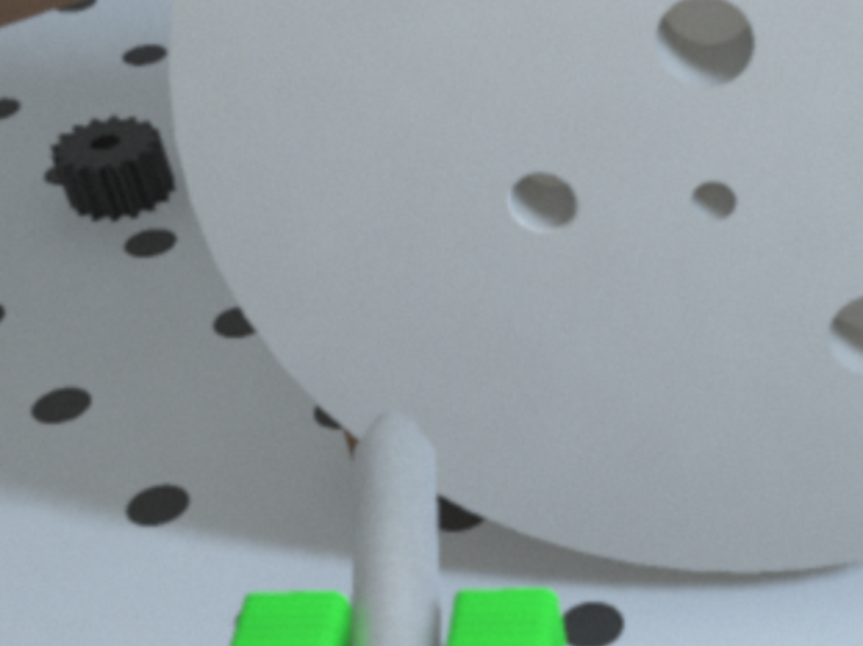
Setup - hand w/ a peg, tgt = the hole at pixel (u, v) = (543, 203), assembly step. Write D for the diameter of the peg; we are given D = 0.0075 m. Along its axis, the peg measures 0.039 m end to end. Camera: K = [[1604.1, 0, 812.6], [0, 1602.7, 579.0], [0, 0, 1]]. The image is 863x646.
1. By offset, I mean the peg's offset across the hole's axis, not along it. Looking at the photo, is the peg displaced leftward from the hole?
Yes
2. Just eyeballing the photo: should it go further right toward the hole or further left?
It should go further right.
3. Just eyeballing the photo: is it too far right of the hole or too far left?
It's too far left.
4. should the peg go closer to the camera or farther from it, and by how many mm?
farther from the camera, 5.7 mm
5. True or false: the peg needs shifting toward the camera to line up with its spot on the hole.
False
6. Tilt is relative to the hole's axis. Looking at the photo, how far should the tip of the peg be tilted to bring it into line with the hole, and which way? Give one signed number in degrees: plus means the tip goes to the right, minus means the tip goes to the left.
9.0°
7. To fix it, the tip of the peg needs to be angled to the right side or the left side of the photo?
It needs to be angled to the right side.
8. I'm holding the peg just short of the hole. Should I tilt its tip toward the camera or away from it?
Toward the camera.
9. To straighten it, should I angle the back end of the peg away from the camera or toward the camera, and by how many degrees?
Away from the camera, 3.9 degrees
